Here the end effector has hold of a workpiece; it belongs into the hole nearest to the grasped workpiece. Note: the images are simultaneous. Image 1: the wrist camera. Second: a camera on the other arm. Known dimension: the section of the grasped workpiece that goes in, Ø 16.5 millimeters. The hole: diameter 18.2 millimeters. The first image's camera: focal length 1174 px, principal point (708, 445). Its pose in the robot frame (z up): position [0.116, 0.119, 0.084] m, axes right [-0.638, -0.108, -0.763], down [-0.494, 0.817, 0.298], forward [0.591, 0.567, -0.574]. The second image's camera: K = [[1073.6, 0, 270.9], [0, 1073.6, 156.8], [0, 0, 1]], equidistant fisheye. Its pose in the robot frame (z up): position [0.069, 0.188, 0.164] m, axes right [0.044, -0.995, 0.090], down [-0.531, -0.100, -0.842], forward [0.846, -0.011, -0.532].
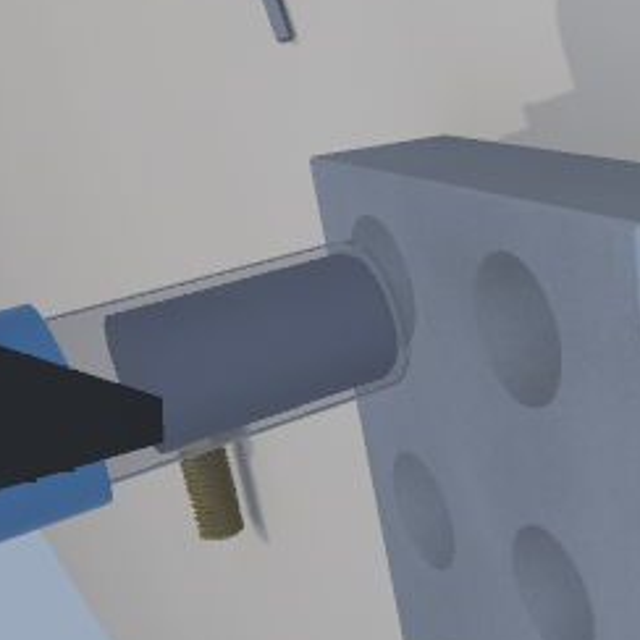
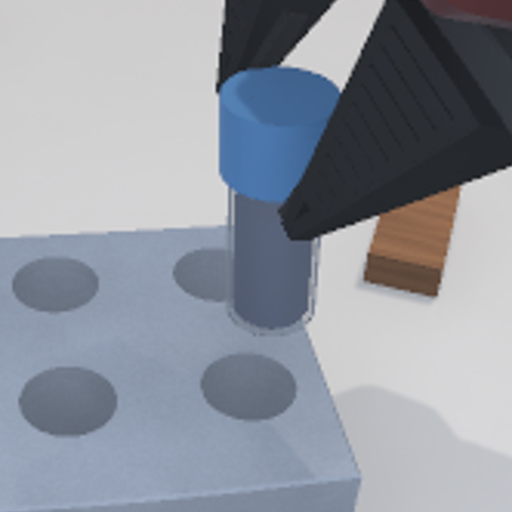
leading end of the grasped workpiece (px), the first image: (375, 311)
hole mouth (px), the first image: (516, 330)
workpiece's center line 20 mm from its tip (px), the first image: (190, 368)
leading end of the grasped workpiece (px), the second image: (270, 310)
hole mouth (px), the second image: (248, 386)
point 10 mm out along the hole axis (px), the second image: (253, 347)
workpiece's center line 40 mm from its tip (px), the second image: (279, 124)
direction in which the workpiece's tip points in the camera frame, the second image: [-0.04, 0.84, 0.54]
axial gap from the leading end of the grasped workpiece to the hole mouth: 13.3 mm
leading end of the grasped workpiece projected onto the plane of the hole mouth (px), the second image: (264, 361)
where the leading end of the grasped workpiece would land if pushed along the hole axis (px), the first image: (482, 284)
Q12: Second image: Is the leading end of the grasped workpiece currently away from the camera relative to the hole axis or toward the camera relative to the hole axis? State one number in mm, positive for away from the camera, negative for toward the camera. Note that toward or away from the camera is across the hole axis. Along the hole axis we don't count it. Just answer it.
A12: 7.1
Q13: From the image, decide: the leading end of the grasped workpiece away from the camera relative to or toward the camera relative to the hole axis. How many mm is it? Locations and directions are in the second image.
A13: away, 7.1 mm
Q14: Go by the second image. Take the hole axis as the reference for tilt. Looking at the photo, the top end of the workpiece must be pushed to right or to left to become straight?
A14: right
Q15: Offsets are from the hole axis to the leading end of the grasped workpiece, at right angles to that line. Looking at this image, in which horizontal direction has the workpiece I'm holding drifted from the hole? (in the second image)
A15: To the right.
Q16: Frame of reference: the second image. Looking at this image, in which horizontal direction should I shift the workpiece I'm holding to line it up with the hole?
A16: To the left.
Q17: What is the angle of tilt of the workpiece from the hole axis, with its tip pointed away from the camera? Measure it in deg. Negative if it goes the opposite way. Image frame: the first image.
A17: -1
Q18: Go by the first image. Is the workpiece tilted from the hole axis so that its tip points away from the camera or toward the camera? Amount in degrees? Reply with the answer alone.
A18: toward, 1°
